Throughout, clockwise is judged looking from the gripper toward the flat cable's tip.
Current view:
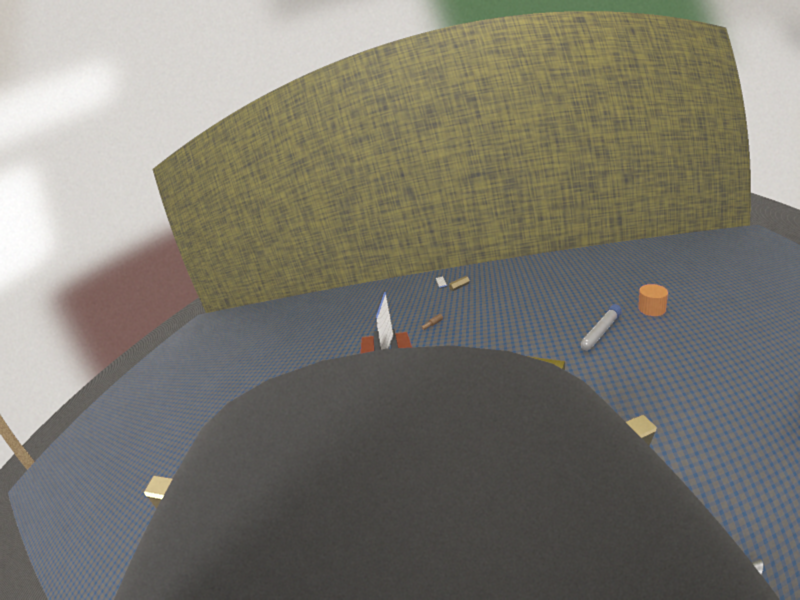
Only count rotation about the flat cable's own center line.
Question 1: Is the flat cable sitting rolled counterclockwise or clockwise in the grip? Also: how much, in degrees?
clockwise, 24°
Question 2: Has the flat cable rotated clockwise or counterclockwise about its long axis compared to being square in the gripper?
clockwise
